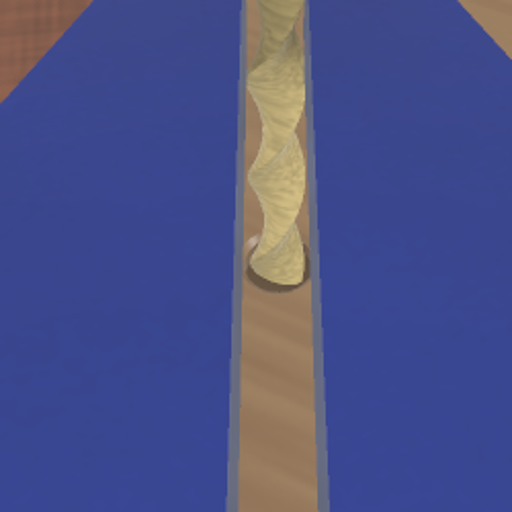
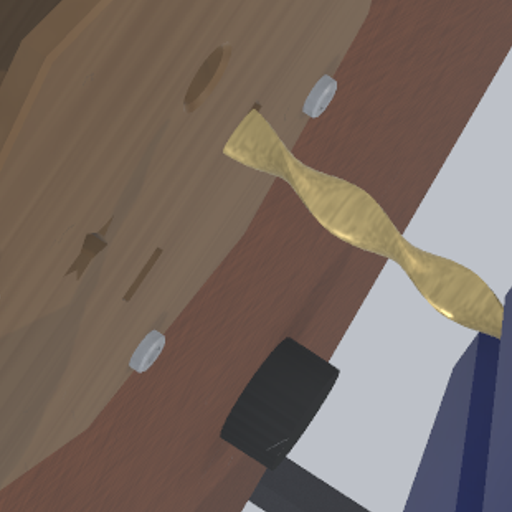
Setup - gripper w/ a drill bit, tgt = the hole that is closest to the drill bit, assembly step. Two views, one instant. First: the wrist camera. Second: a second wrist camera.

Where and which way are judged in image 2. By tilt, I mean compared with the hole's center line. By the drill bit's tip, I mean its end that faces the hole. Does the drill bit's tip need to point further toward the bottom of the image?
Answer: Yes
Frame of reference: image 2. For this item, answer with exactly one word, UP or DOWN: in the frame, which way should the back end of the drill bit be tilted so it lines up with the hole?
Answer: UP
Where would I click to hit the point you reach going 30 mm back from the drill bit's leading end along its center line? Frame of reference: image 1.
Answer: [275, 44]
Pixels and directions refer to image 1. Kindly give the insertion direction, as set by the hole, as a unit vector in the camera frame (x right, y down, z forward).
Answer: [0.03, 0.68, 0.73]
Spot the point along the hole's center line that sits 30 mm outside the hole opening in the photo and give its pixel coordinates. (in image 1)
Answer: [262, 39]
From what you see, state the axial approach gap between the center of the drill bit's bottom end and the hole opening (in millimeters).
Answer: 6.2 mm
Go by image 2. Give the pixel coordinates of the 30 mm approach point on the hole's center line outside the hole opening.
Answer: [477, 259]
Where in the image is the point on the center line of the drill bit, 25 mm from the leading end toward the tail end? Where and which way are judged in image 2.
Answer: [464, 298]
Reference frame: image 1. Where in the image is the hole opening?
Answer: [279, 260]
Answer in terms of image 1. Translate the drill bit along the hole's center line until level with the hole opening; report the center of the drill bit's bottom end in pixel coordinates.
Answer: [280, 312]
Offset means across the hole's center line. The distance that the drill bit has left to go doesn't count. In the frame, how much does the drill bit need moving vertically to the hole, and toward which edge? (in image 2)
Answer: 2.4 mm, toward the top edge
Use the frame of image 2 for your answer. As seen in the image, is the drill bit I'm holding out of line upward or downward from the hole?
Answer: downward
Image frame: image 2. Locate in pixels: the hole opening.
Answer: [207, 78]
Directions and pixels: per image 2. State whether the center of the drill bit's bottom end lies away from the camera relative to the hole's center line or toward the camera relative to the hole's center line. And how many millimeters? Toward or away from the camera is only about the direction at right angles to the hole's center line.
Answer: Toward, 5.5 mm
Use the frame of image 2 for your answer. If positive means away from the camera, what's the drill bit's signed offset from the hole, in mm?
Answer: -5.5 mm
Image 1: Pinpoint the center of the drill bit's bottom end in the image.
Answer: [276, 272]
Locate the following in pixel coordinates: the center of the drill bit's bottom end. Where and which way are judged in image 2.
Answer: [238, 130]
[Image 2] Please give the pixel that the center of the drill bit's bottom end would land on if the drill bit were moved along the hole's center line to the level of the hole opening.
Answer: [178, 90]
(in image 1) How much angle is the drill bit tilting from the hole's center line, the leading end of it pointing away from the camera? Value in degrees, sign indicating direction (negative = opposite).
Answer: 1
